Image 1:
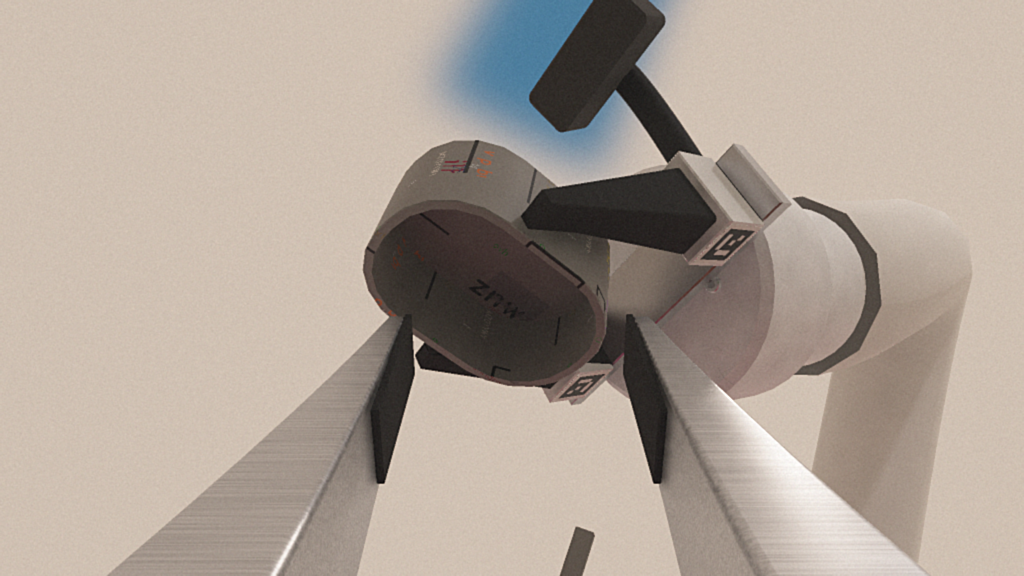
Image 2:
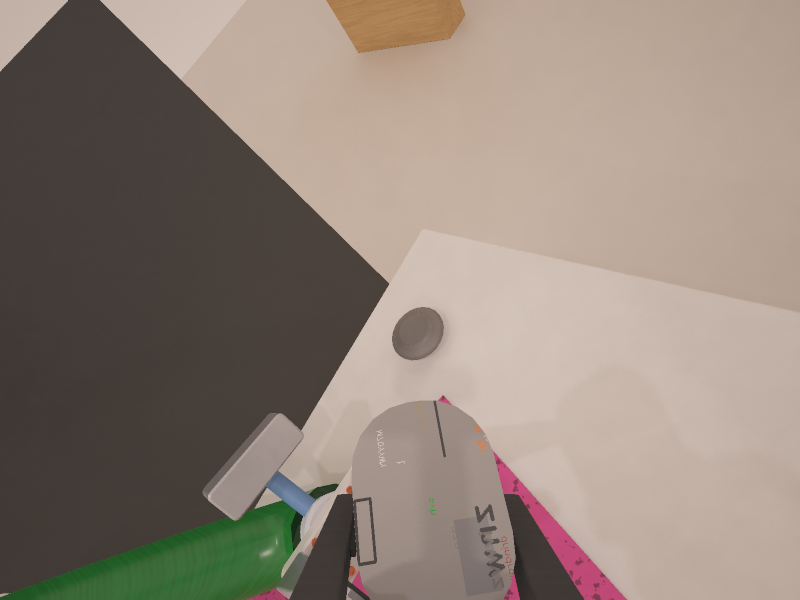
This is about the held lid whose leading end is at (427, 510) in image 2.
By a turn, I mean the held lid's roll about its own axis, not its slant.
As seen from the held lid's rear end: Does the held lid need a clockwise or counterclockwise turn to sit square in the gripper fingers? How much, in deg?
8° clockwise
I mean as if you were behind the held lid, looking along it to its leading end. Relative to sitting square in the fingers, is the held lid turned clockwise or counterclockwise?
counterclockwise
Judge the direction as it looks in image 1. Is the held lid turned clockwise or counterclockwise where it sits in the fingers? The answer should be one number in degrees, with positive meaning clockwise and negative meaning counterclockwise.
+8
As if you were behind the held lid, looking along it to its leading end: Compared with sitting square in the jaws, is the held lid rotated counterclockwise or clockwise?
counterclockwise
